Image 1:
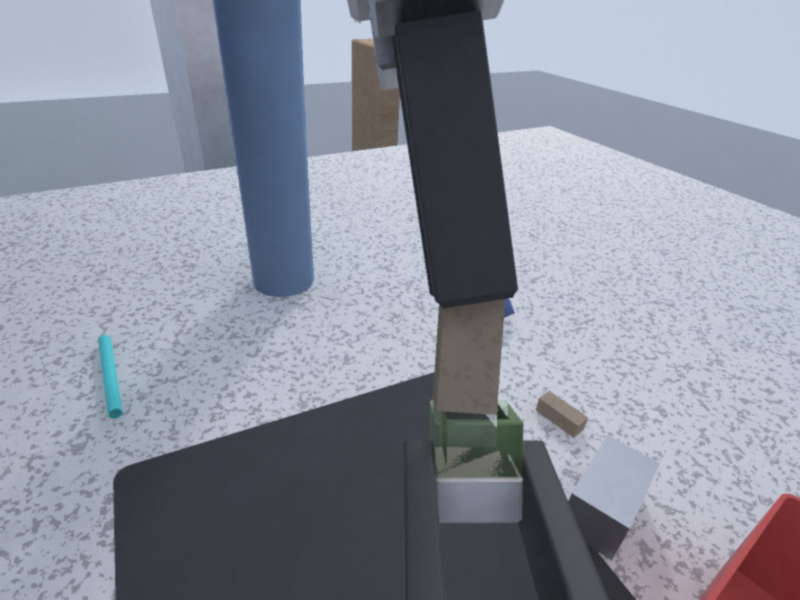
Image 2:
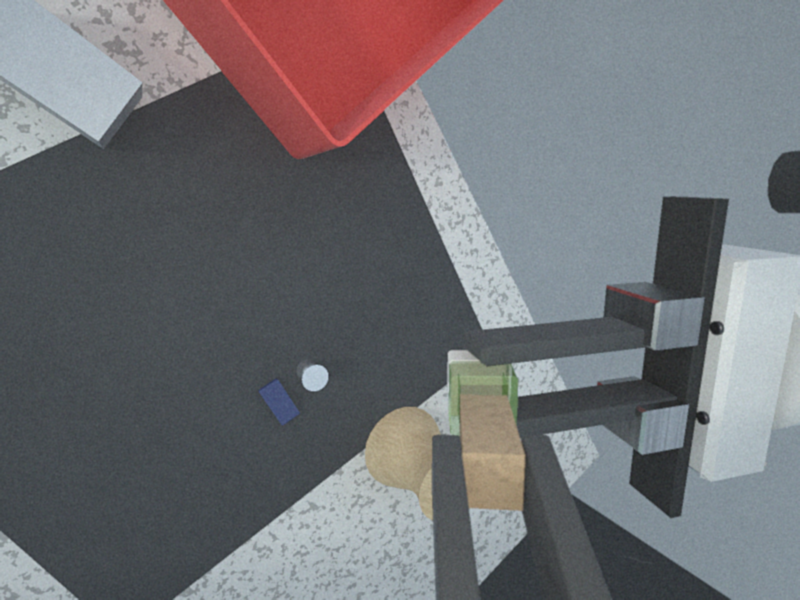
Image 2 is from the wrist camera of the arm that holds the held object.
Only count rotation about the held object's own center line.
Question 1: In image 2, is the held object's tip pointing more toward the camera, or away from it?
Away
